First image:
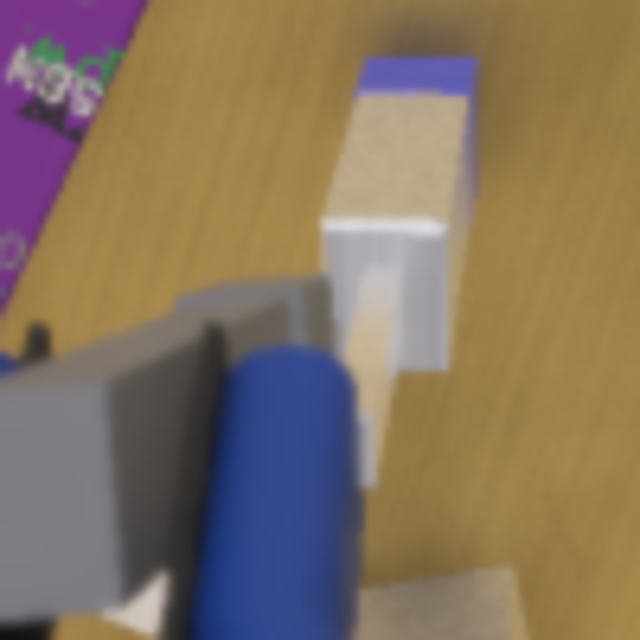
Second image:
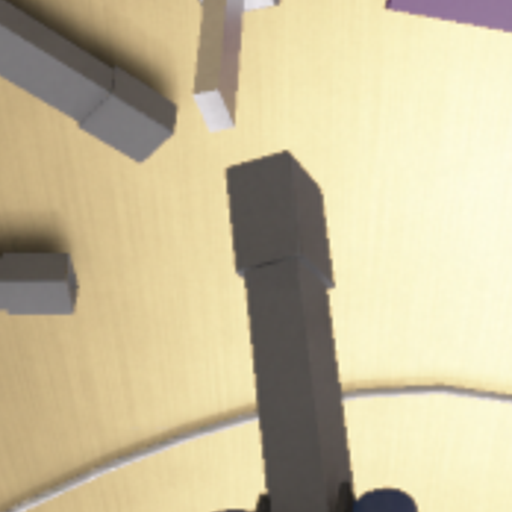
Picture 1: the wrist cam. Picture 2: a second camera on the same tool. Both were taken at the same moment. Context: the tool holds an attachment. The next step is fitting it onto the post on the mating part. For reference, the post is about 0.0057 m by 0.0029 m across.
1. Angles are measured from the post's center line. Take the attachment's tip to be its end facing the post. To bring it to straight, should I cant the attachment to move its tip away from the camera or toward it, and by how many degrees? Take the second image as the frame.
Tip away from the camera, 17°
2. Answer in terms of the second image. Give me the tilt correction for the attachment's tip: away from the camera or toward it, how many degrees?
Away from the camera, 17°
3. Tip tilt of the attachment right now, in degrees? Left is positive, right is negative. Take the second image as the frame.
+9°
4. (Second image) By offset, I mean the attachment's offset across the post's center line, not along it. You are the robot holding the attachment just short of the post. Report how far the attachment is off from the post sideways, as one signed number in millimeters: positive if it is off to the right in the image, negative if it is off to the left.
+7.3 mm
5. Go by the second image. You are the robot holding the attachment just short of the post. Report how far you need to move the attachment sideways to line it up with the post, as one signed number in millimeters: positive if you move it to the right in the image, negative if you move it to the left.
-7.3 mm
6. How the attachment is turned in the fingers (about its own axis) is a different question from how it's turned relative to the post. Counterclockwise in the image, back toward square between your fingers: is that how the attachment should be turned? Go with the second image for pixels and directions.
No
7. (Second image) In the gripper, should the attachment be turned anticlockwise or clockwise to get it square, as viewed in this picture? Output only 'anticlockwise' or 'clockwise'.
clockwise
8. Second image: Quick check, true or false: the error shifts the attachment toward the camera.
False
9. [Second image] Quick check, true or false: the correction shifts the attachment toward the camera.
True
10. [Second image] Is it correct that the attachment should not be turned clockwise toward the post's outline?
No
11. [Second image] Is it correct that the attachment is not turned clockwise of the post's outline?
Yes
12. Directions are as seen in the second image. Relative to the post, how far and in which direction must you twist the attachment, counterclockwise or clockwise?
Twist it 7° clockwise.
